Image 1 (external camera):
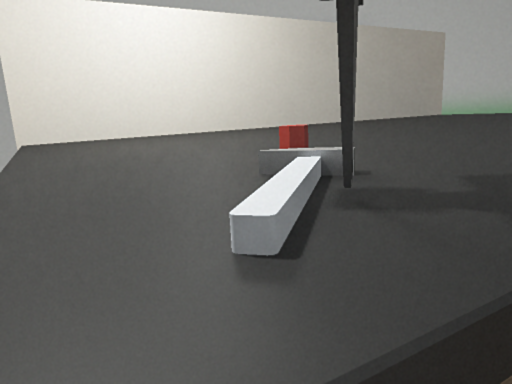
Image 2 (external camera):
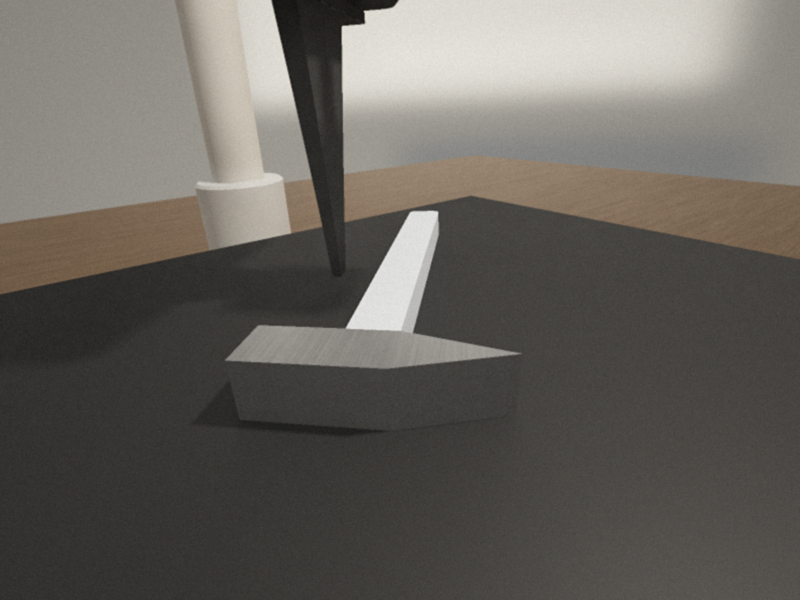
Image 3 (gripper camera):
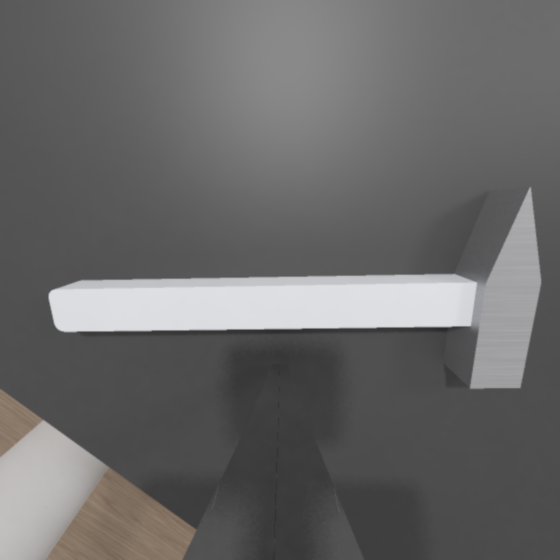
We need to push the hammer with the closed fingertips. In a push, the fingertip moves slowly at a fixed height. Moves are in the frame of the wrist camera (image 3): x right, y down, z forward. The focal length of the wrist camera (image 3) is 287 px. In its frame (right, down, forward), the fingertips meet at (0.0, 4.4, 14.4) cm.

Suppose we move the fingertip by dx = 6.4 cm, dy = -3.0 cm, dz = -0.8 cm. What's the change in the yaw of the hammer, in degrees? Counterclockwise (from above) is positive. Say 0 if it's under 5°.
-9

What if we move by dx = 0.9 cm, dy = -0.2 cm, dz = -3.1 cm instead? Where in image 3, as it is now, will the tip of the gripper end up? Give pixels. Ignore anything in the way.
(302, 385)
